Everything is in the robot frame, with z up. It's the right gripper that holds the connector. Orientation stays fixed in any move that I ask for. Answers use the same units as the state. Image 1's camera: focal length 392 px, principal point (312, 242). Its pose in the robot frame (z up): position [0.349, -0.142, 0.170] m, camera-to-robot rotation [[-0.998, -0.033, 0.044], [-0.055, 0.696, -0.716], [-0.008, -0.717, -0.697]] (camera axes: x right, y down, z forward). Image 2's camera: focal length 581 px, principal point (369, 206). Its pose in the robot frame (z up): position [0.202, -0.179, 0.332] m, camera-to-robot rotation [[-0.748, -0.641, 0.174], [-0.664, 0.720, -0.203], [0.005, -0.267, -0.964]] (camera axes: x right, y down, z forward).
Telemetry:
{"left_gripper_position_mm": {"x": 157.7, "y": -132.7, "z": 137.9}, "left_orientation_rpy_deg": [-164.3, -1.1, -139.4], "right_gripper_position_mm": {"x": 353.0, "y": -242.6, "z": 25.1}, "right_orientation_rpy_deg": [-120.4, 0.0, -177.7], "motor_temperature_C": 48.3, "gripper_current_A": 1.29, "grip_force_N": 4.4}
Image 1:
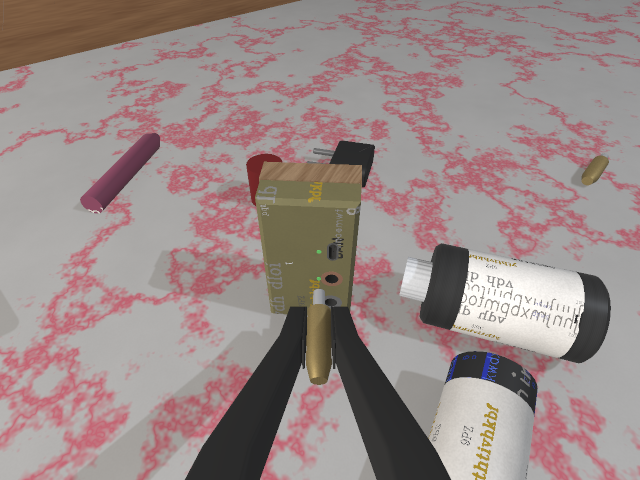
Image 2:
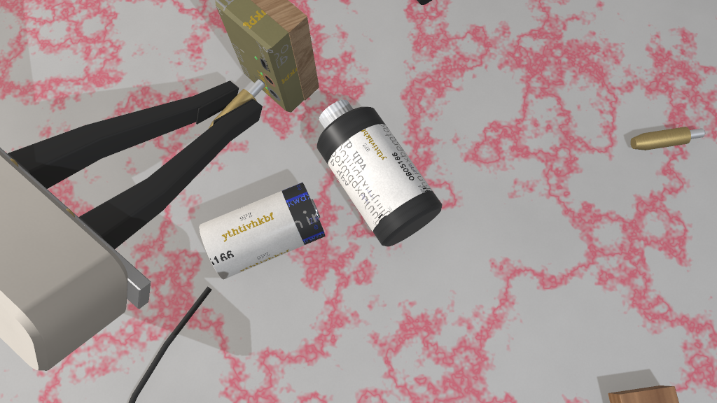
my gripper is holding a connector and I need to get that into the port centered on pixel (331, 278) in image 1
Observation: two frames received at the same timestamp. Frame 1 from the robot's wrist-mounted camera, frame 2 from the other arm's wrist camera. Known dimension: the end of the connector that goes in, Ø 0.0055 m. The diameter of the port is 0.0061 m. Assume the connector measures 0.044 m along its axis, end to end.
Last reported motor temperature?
48.3 C

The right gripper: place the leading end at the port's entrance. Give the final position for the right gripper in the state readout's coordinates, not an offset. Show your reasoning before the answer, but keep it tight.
Now at {"x": 353.0, "y": -242.6, "z": 25.1}
Move by {"x": -5.7, "y": -1.4, "z": 7.4}
x: 353.0 - 5.7 = 347.3
y: -242.6 - 1.4 = -244.0
z: 25.1 + 7.4 = 32.5
Final answer: {"x": 347.3, "y": -244.0, "z": 32.5}
